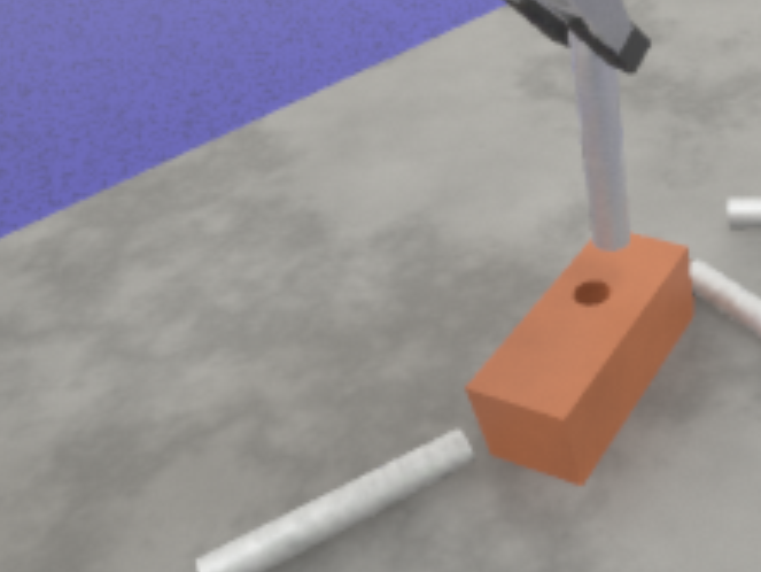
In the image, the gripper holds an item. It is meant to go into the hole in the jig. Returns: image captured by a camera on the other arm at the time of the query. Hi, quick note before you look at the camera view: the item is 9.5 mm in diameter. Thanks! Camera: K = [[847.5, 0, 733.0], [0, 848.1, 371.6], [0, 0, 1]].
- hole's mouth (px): x=592, y=293
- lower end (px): x=611, y=239
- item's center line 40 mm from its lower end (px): x=597, y=89
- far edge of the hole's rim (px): x=590, y=281
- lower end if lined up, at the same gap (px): x=583, y=248
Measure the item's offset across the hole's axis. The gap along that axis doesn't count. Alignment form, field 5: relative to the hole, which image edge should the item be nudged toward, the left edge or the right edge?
Left edge
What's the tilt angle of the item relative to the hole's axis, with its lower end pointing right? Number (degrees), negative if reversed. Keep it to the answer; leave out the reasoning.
-3
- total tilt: 3°
